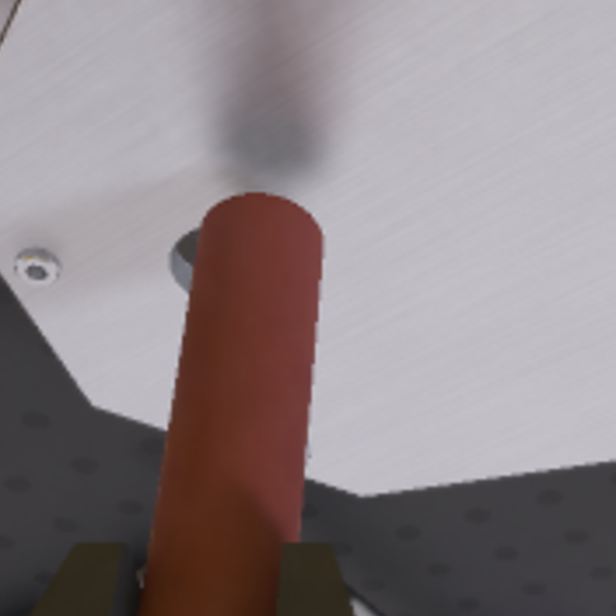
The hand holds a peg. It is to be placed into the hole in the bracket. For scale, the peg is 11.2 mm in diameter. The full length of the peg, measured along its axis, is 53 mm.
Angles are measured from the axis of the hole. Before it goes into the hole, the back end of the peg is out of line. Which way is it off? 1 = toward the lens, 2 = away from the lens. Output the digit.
1
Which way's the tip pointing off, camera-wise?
Away from the camera.
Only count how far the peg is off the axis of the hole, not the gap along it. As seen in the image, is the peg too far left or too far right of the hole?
Too far right
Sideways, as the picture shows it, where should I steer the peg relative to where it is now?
Further left
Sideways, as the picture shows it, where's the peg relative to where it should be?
Too far right
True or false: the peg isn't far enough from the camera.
True
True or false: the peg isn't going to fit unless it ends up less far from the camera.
False
